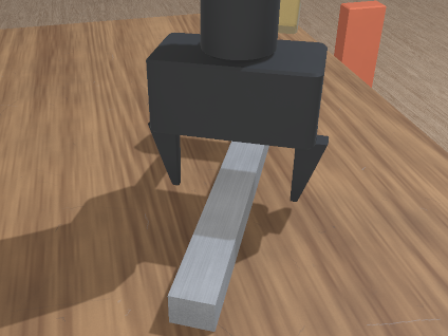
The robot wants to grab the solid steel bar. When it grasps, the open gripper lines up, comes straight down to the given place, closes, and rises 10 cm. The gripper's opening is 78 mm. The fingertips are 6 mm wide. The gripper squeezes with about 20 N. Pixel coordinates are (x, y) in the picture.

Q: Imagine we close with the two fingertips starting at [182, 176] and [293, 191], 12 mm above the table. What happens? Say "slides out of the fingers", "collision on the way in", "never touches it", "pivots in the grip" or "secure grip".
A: secure grip
